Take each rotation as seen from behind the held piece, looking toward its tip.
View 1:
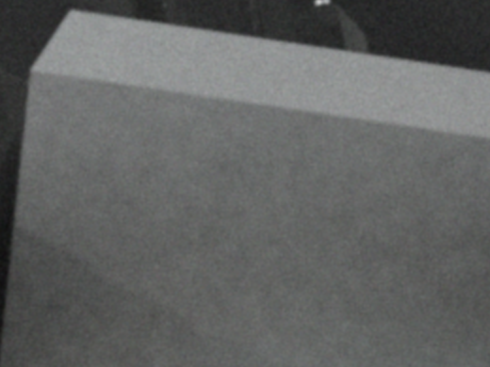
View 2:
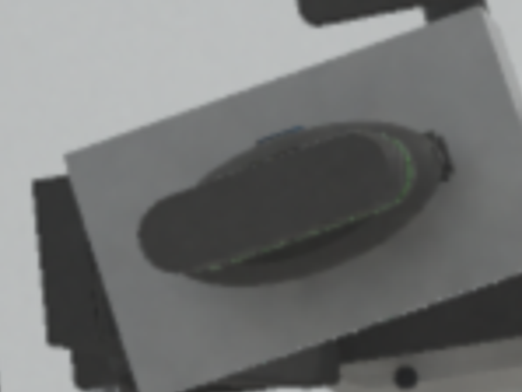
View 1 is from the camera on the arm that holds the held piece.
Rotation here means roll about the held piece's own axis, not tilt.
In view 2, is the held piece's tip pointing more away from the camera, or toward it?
Toward

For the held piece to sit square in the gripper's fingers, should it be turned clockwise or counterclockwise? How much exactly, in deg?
10 deg counterclockwise

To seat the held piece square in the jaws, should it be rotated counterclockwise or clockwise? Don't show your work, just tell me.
Counterclockwise
